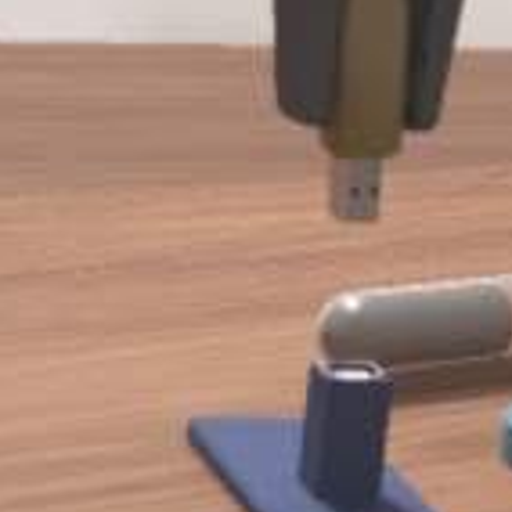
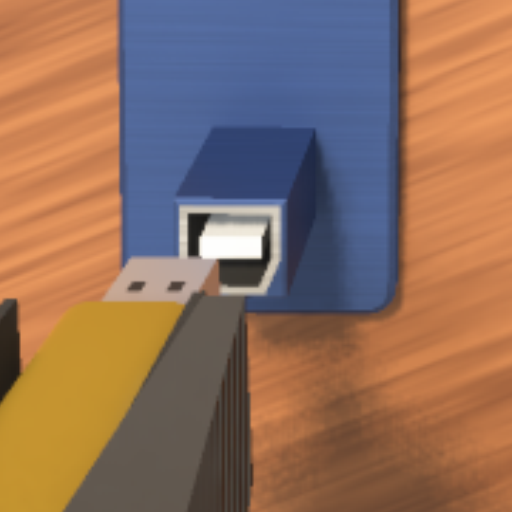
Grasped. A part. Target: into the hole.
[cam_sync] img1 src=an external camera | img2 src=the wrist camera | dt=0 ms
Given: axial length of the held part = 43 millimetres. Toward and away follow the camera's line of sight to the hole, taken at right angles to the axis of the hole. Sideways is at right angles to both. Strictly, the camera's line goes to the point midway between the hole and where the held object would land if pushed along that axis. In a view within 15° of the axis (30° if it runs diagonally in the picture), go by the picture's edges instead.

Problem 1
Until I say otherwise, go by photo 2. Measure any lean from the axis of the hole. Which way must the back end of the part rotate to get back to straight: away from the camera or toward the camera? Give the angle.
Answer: Toward the camera, 5°
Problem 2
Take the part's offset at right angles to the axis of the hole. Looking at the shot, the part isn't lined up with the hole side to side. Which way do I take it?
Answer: Right
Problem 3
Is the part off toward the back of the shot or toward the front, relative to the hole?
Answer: Toward the front
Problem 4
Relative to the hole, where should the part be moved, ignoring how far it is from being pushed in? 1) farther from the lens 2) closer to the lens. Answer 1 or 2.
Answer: 1
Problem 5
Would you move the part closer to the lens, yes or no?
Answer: No
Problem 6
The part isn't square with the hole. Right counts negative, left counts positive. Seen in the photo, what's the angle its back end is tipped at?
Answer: 3°
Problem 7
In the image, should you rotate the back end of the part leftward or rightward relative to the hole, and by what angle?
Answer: Rightward, 3°
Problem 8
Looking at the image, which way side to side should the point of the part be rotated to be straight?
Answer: Left
